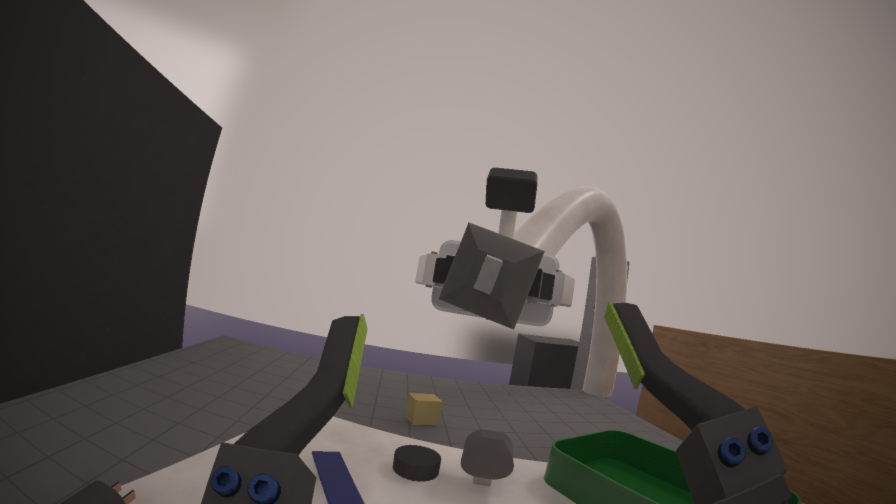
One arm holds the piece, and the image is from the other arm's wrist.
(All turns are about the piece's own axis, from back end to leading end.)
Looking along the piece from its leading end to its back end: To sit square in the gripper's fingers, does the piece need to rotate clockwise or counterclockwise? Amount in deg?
Counterclockwise, 12.9 deg
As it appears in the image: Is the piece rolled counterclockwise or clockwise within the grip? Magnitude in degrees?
Clockwise, 12.9 deg
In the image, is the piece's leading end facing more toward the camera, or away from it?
Toward
